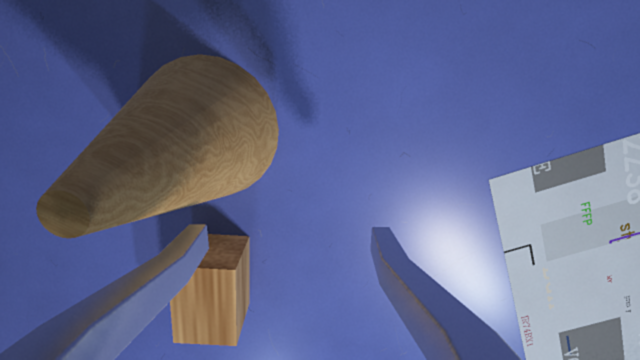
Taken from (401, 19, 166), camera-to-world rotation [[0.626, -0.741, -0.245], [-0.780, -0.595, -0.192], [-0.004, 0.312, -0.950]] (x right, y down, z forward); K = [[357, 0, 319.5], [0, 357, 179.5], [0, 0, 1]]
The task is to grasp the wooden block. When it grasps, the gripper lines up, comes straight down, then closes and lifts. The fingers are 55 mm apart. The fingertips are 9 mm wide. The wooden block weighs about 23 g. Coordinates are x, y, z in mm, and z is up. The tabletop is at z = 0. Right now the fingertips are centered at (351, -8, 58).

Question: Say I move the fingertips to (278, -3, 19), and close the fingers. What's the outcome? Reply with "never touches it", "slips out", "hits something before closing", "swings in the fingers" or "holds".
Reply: holds

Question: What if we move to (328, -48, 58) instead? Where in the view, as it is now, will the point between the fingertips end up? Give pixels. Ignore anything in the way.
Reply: (338, 341)
